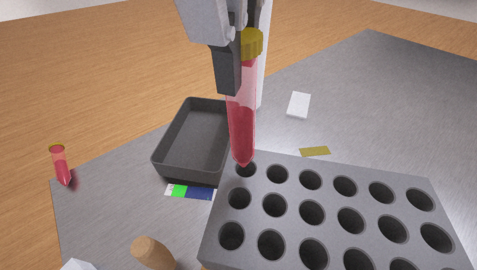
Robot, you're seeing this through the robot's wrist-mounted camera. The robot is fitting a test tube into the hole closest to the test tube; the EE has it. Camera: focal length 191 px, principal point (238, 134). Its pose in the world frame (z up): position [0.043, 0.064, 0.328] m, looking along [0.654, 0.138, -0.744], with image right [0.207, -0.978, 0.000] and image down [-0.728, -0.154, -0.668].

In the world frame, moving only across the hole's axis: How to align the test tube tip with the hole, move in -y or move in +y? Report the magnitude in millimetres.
-y, 1.1 mm
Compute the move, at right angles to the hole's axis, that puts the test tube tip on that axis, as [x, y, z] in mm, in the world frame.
[6.7, -1.1, 0.0]
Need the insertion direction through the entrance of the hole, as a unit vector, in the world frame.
[0.00, 0.00, -1.00]
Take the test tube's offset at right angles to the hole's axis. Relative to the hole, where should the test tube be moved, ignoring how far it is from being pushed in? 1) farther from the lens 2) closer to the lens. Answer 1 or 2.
1
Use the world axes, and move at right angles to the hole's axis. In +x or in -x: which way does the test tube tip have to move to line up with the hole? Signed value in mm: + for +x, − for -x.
6.7
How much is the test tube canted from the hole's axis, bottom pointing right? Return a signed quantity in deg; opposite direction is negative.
2
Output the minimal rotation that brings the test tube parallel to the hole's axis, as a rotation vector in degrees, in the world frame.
[2, 0, 0]
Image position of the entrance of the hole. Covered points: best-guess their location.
(245, 167)
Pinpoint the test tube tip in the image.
(243, 165)
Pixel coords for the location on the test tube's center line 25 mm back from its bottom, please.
(242, 148)
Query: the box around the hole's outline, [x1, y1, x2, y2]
[235, 159, 255, 176]
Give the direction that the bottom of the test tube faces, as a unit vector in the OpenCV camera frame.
[0.04, 0.68, 0.73]
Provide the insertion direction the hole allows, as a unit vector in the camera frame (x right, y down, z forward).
[0.00, 0.67, 0.74]
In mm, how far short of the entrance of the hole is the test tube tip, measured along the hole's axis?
14.4 mm
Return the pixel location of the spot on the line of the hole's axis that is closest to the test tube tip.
(246, 159)
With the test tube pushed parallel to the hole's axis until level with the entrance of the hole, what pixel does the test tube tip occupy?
(243, 173)
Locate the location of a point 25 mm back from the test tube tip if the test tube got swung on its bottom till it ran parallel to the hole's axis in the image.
(244, 148)
